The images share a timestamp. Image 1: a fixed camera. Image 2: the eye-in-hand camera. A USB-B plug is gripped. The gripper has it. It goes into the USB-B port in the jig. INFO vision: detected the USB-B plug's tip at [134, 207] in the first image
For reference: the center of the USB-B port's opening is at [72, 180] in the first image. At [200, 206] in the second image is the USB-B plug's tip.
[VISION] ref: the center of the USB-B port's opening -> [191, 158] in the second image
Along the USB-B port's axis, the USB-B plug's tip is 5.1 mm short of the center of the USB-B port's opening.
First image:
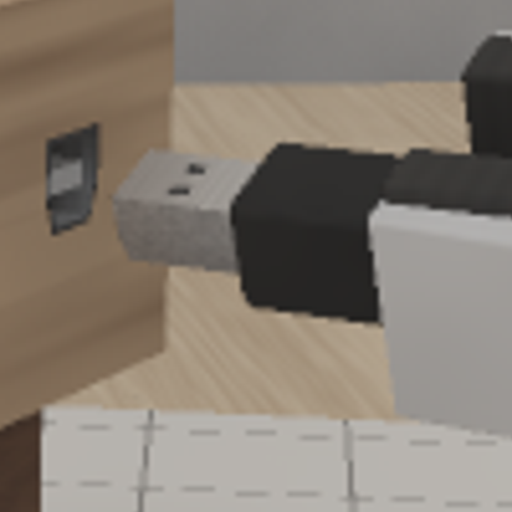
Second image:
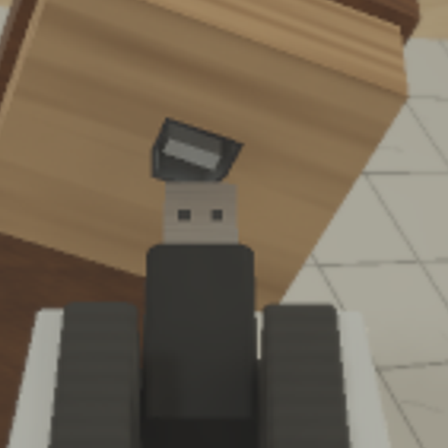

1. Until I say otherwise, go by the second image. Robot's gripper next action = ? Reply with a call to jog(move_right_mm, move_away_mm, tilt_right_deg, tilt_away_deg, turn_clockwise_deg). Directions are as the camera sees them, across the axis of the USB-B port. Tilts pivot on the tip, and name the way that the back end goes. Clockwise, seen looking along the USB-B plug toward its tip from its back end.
jog(-1.4, -2.8, -2, 0, 21)
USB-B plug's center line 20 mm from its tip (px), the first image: [347, 235]
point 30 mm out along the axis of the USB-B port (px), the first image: [387, 225]
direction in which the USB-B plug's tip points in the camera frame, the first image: [-0.84, -0.09, 0.53]
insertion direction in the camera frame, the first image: [-0.82, -0.10, 0.56]
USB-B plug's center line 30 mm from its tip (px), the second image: [199, 405]
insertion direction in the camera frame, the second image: [0.04, -0.71, 0.70]
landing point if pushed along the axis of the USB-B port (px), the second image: [202, 178]
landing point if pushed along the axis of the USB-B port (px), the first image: [83, 200]
